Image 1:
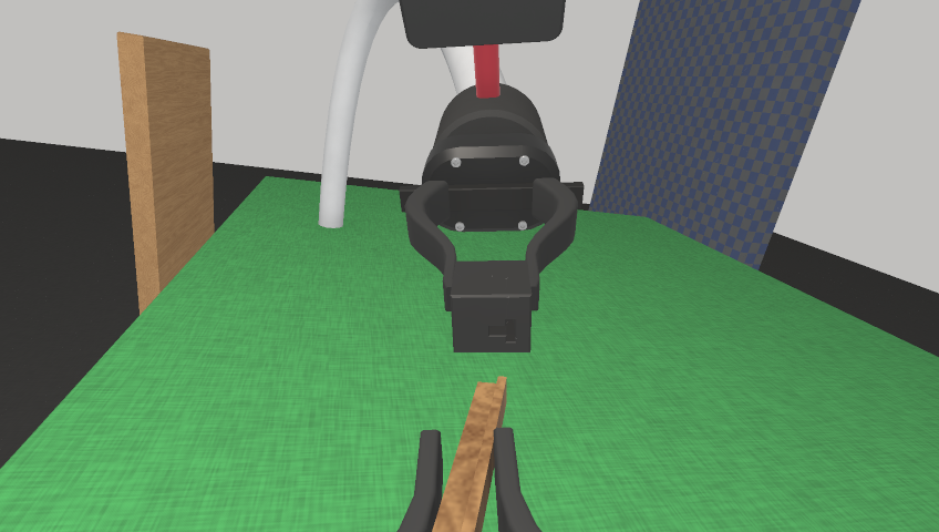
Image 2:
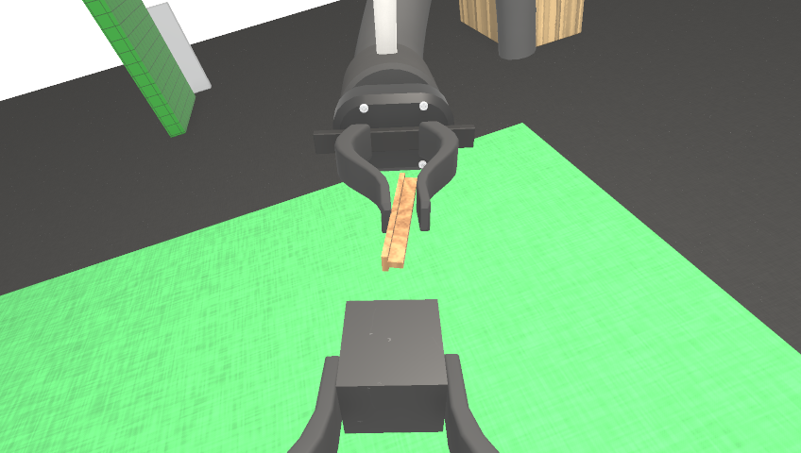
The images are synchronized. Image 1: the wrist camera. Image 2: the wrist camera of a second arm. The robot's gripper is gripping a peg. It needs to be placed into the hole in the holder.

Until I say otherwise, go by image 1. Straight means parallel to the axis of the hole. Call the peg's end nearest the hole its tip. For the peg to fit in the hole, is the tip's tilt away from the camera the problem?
Yes
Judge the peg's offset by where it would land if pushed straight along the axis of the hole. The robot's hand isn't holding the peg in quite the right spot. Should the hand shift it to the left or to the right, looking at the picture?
It should shift it to the right.
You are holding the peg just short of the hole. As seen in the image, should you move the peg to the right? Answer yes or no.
Yes
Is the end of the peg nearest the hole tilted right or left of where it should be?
right
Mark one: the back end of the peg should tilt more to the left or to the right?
right
